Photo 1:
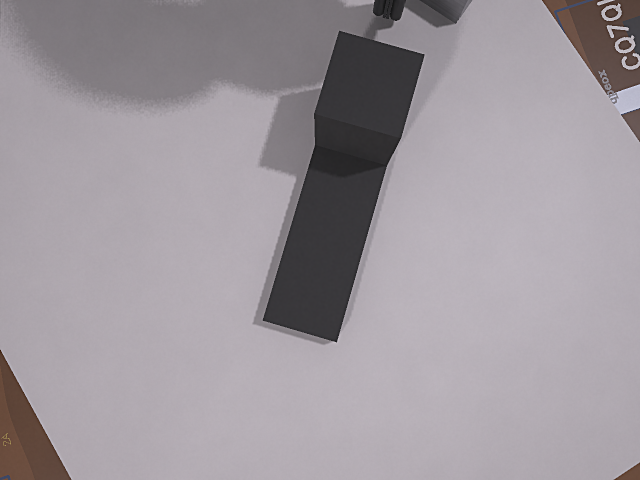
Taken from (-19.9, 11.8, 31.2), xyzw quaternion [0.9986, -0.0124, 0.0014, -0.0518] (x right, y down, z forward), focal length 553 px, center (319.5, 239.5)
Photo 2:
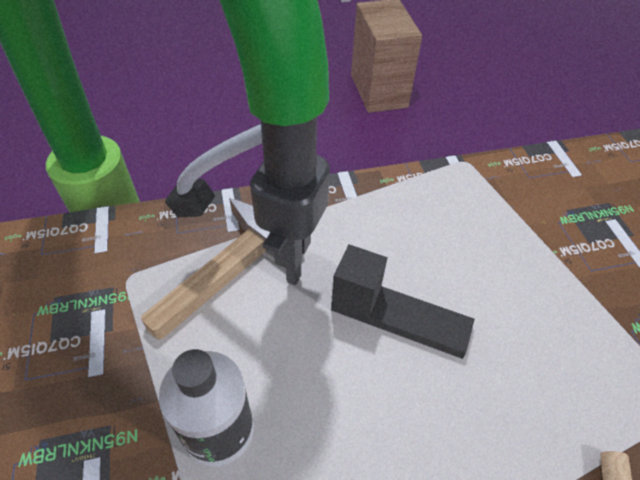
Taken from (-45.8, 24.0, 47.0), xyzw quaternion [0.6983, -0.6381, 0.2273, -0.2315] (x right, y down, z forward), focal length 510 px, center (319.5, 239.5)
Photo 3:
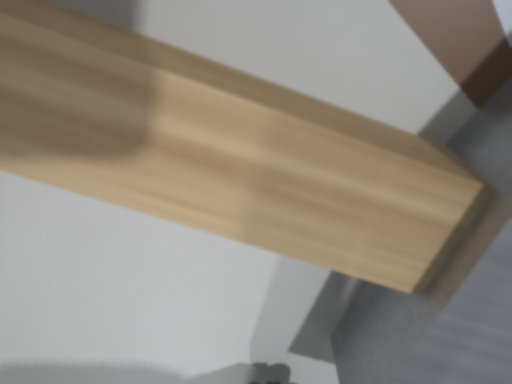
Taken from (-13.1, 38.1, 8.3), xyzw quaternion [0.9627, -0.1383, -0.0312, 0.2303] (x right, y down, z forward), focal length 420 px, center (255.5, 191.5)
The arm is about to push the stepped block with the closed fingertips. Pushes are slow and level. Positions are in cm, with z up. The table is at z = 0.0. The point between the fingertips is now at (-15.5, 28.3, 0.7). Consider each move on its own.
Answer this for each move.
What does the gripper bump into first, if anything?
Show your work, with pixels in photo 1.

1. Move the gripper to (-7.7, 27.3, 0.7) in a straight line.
Path of the gripper's tip: (388, 8) to (522, 23)
Height above the table: 0.7 cm to 0.7 cm
After 2.2 cm, a finger hits the hammer at (440, 5).
Answer: The hammer

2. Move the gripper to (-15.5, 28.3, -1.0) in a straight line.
Path of the gripper's tip: (388, 8) to (384, 23)
Height above the table: 0.7 cm to -1.0 cm
After 0.7 cm, a finger hits the table at (386, 24).
Answer: The table
